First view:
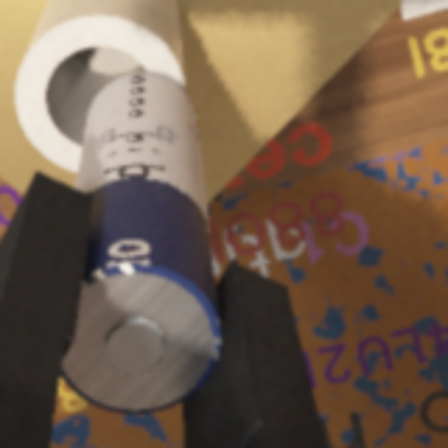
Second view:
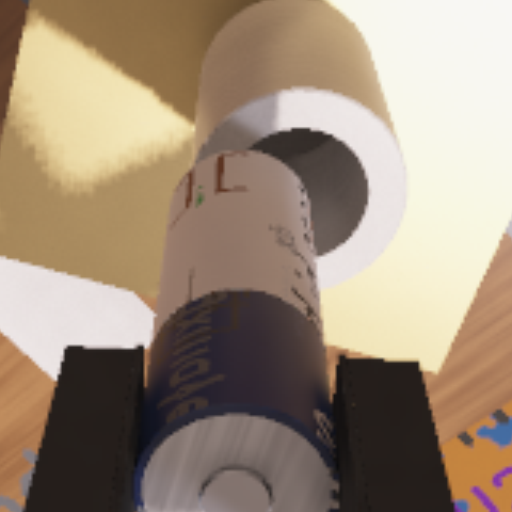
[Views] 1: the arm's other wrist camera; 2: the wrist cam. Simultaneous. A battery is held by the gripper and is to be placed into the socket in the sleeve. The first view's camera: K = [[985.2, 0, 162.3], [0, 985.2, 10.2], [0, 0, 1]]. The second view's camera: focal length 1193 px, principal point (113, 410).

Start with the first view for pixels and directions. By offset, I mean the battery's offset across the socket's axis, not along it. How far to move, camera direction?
2.4 mm toward the camera.
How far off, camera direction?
2.4 mm too far from the camera.
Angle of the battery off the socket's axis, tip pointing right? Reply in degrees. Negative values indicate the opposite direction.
0
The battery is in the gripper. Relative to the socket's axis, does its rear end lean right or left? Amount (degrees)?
0°
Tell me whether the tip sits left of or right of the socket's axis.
Right
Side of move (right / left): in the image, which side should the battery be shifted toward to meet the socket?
Left
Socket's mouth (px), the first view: (100, 98)
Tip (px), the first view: (142, 125)
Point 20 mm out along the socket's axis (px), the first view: (94, 138)
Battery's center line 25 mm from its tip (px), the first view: (140, 182)
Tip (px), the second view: (239, 216)
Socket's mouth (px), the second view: (297, 196)
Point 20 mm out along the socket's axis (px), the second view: (302, 252)
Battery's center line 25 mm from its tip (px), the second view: (238, 291)
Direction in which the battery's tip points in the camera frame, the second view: [0.09, -0.53, 0.84]
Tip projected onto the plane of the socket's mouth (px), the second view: (239, 200)
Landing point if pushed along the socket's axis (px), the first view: (142, 113)
